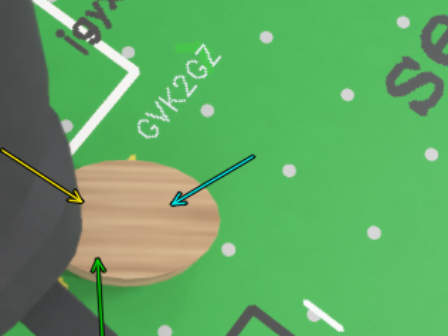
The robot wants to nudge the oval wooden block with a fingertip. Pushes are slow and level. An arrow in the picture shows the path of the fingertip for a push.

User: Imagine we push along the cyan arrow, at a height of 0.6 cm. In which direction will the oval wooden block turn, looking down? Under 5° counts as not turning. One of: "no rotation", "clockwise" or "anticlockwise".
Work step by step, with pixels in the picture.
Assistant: The push goes from (253, 156) to (172, 203).
In the picture, it goes mostly left.
The center of mass is at (126, 226).
The push's line passes through the center of mass.
Pushing left, through the center of mass, slides it with almost no turn.
Answer: no rotation
